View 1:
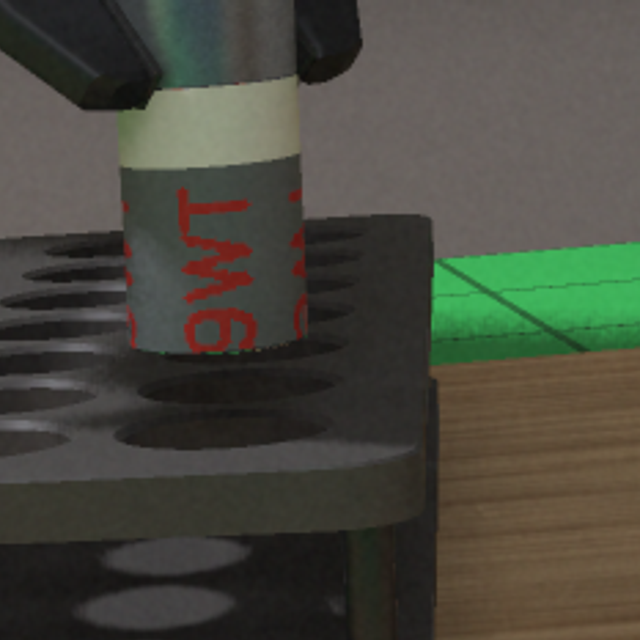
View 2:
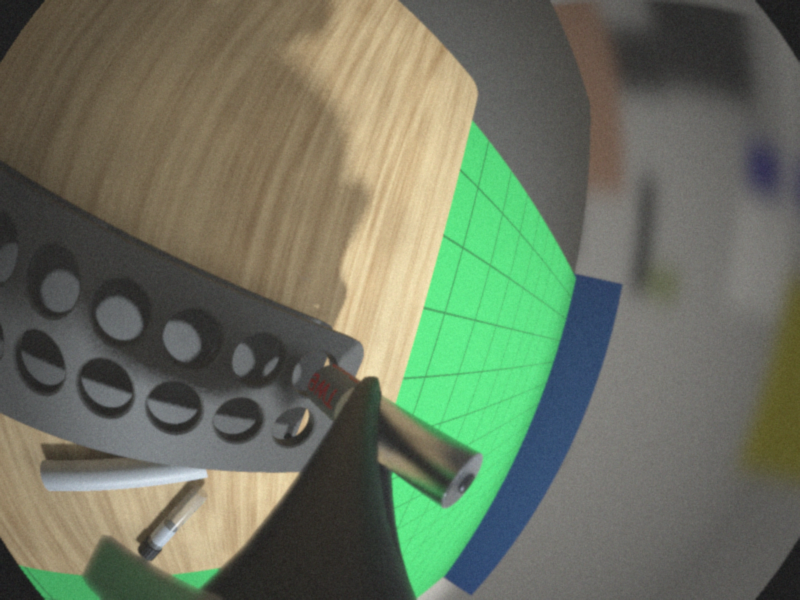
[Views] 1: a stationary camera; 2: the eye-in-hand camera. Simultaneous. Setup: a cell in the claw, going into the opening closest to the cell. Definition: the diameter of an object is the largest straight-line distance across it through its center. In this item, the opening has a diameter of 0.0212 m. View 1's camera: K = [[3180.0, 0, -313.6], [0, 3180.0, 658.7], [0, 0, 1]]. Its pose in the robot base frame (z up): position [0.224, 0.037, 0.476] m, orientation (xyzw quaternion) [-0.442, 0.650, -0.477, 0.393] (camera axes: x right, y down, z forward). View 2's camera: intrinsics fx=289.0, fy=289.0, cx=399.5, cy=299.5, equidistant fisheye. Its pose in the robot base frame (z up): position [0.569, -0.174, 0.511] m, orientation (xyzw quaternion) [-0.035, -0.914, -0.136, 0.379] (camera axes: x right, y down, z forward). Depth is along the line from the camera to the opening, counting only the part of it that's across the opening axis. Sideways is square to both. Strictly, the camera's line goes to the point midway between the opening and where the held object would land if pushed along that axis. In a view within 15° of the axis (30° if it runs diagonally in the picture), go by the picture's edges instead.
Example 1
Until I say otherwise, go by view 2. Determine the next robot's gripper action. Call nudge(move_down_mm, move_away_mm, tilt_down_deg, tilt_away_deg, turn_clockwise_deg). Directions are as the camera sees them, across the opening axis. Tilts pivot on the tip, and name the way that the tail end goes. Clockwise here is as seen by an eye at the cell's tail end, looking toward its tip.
nudge(0.0, 0.0, 0, 0, 0)
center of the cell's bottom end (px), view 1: (218, 341)
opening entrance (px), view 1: (223, 428)
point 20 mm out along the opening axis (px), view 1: (213, 236)
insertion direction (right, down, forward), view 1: [0.09, 0.97, 0.24]
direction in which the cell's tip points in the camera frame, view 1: [0.09, 0.97, 0.24]
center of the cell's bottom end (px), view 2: (327, 385)
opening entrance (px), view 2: (315, 375)
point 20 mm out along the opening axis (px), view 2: (342, 397)
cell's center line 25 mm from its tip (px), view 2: (366, 416)
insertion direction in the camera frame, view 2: [-0.70, -0.22, 0.67]
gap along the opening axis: 9.2 mm
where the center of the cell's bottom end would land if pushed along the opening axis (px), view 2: (315, 375)
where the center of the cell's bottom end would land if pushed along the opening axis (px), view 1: (222, 428)
